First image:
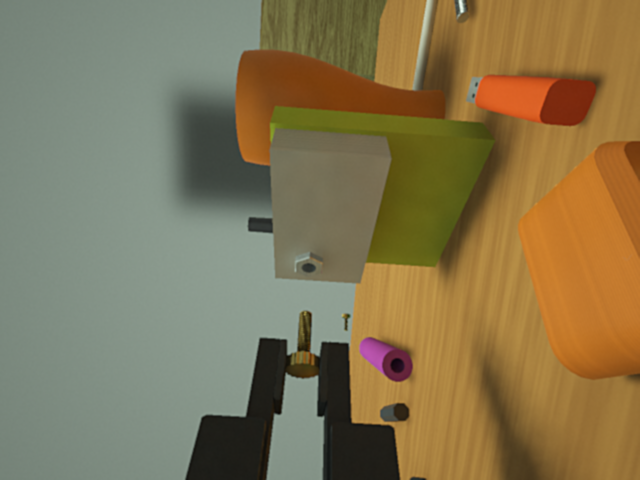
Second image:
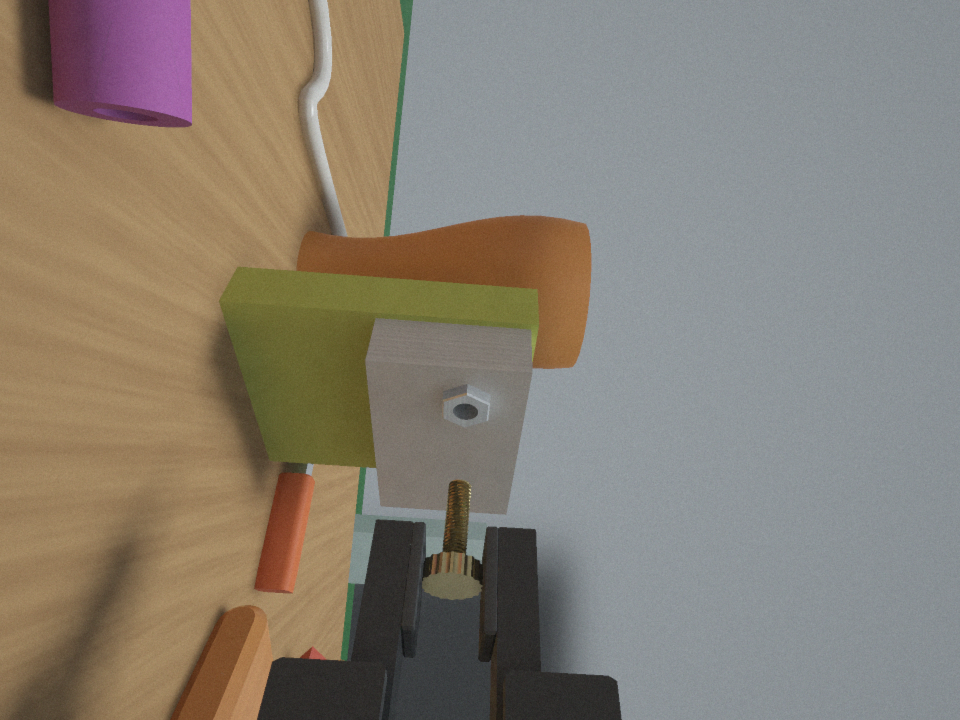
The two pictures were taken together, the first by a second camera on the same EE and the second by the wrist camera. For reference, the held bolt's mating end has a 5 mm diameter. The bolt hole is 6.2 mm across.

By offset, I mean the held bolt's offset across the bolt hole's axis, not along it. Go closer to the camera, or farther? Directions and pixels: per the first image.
Closer.
